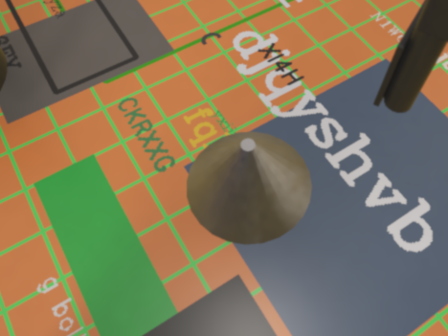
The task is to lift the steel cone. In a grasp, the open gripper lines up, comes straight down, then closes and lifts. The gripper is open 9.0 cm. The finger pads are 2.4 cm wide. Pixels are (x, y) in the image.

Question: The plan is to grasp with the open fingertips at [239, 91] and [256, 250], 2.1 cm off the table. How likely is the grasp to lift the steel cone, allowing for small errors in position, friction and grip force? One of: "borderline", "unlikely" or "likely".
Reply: unlikely
